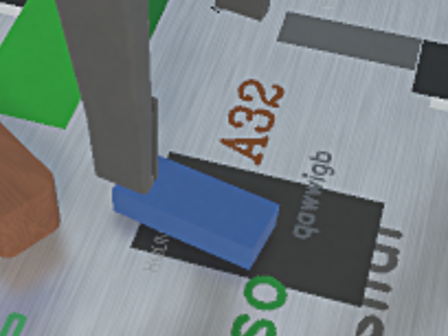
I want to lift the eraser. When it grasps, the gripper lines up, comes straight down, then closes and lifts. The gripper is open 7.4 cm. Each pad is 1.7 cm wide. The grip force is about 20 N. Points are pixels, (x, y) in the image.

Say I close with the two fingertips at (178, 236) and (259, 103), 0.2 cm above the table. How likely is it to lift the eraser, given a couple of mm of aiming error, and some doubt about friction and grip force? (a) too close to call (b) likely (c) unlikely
a
